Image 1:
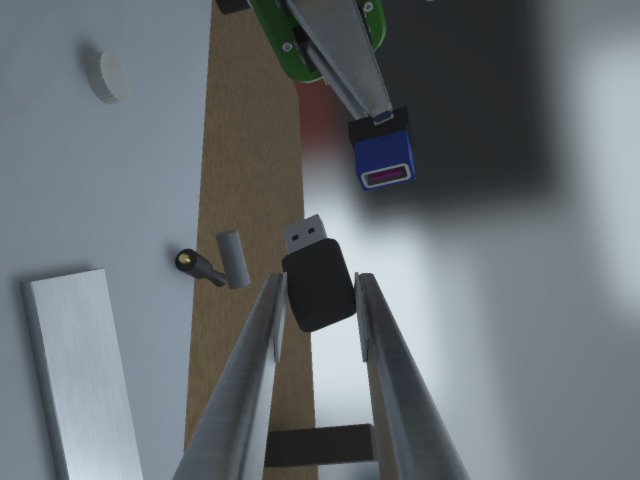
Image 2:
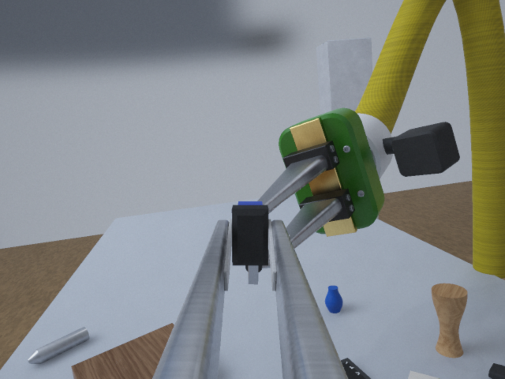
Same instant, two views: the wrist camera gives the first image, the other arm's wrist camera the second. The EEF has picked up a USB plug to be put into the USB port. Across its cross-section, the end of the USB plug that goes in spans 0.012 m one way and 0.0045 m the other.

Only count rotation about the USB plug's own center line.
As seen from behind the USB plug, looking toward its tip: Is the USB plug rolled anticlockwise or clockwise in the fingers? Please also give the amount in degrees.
22° anticlockwise

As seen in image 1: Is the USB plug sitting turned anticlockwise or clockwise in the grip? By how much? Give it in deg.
22° anticlockwise

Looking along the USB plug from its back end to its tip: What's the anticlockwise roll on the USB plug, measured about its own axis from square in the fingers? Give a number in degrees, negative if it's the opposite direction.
22

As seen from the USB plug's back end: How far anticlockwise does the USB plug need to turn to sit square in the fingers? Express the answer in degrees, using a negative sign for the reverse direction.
-22
